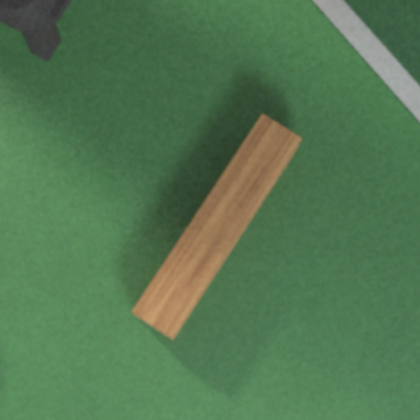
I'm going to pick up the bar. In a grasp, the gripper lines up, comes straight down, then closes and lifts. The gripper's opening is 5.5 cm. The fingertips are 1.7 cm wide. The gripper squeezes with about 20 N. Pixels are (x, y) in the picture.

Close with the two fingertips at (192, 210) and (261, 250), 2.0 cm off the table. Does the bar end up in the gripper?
Yes.
